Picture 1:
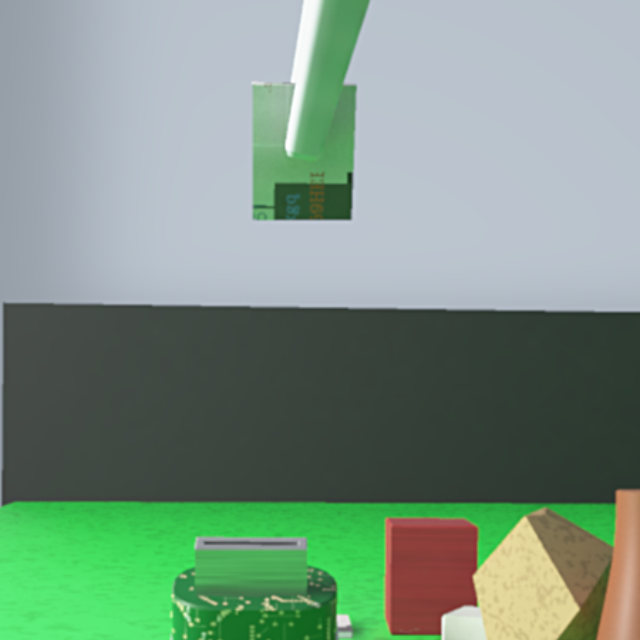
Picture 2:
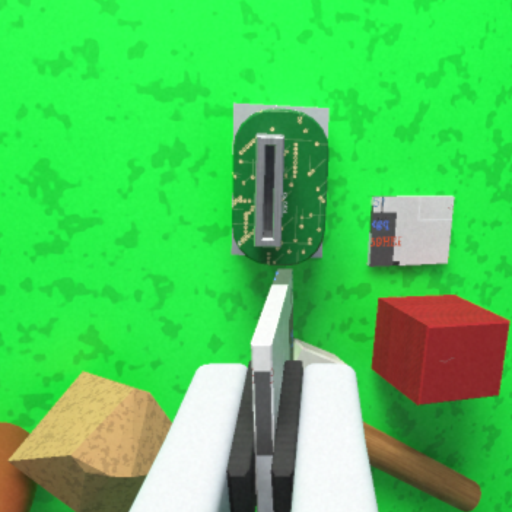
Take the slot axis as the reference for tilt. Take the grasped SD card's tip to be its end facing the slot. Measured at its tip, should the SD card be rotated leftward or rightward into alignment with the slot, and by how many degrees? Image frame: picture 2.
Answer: Leftward, 6°
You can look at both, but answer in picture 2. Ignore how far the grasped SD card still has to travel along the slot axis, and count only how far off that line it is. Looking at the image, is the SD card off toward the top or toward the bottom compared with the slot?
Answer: It's off toward the bottom of the image.
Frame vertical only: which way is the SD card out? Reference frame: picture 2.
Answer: Toward the bottom
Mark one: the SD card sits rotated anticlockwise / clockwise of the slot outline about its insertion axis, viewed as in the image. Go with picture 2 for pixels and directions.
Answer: anticlockwise
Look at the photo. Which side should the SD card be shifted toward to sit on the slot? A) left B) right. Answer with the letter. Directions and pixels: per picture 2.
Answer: A
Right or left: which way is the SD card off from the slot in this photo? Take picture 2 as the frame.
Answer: It's off to the right.
